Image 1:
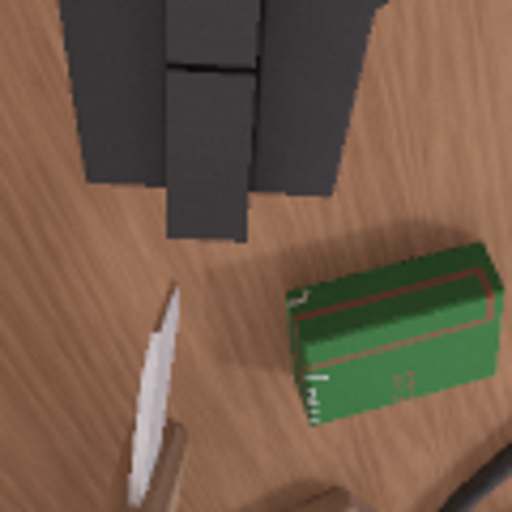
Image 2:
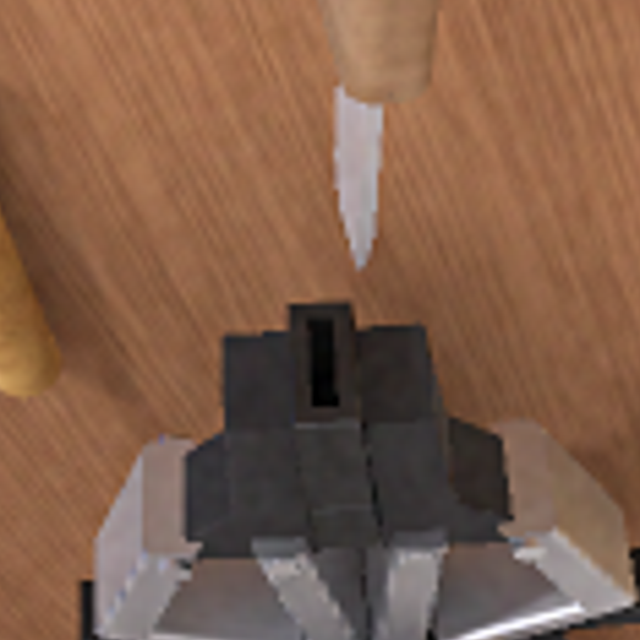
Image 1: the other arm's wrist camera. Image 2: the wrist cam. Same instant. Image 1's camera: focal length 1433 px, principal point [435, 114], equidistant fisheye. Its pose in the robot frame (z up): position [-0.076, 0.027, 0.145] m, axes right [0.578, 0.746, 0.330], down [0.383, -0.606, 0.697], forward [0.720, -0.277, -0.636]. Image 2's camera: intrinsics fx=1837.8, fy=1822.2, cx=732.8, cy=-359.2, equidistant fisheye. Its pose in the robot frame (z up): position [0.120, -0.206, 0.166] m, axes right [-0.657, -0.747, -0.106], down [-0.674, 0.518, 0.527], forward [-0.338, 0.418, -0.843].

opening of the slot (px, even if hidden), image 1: [211, 182]
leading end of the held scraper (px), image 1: [165, 306]
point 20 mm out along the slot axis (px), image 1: [208, 303]
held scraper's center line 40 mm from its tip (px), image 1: [143, 486]
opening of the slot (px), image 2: [322, 361]
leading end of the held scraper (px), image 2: [352, 236]
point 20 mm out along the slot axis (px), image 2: [308, 273]
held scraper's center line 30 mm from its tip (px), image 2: [361, 67]
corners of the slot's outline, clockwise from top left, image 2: [307, 318], [333, 316], [338, 406], [311, 407]
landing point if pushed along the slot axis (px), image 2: [365, 343]
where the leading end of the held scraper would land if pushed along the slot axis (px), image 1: [164, 164]
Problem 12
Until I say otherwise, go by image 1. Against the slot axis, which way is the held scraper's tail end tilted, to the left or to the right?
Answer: left
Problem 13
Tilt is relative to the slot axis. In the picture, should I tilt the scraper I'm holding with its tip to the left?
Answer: Yes
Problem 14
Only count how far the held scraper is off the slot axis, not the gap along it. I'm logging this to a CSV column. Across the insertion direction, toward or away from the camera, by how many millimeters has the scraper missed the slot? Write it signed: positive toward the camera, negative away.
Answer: -2.7
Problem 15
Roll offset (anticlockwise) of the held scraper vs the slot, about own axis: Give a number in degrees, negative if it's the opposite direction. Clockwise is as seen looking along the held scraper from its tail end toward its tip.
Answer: 10
